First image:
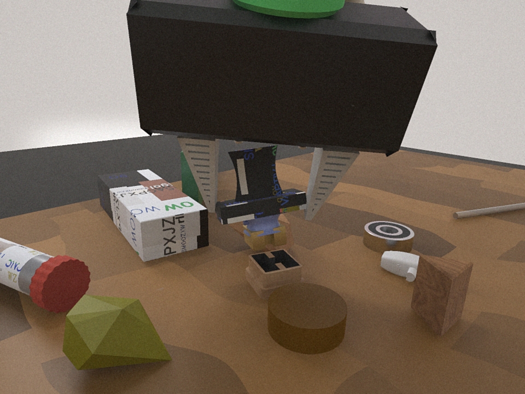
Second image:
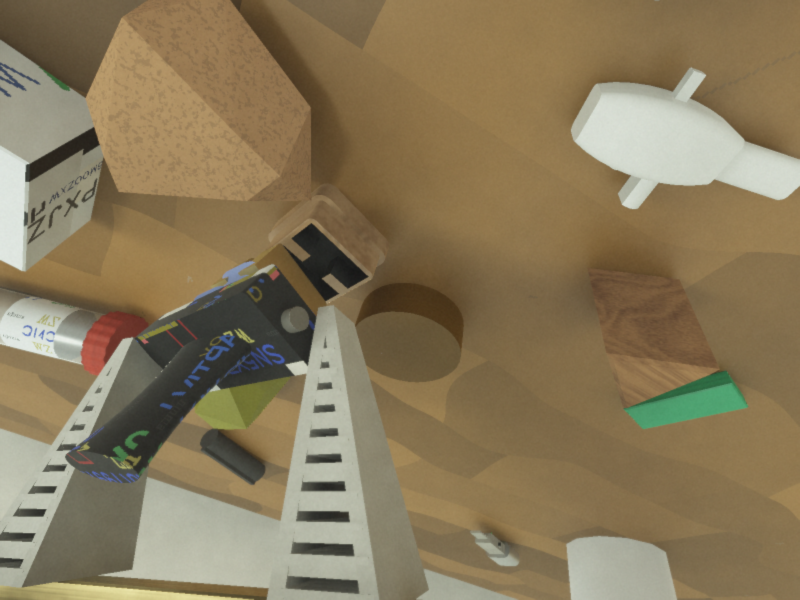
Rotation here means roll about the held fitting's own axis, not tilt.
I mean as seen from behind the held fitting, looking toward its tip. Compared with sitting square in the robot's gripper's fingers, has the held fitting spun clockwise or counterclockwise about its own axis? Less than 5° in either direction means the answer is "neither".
counterclockwise

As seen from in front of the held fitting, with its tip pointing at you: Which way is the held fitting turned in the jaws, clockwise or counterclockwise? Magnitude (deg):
15° clockwise
